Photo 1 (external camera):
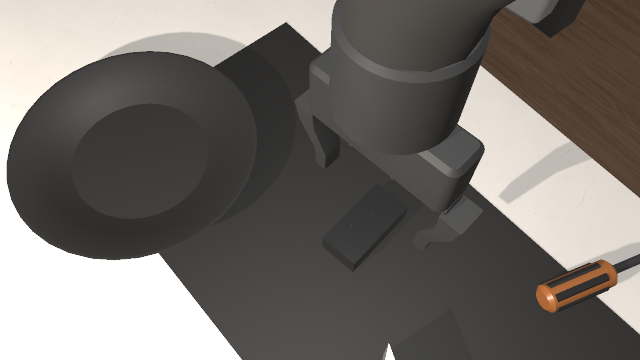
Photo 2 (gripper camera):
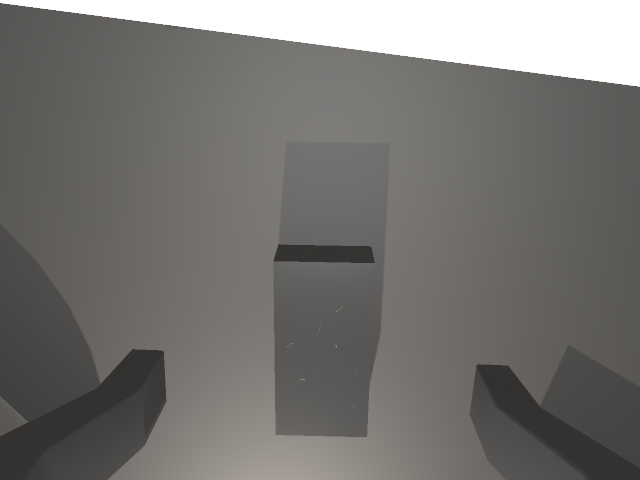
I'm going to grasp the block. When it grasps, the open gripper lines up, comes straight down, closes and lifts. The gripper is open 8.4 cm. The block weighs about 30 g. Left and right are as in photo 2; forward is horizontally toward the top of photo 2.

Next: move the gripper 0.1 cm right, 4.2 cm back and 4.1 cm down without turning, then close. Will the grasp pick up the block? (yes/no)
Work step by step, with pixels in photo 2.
Open fingertips: [210, 417] and [439, 428]
Their height above the table: 0.4 cm
Way in: clear.
The fingers overlap it by 1.2 cm from their tips.
Width at the pads: 3.0 cm
Once gripped, the pads press on it head-on.
Weight: about 30 g
Center of mass: [323, 341], 3.1 cm horizontally from the middle of where it's gripped
The pads can hold that.
Answer: yes
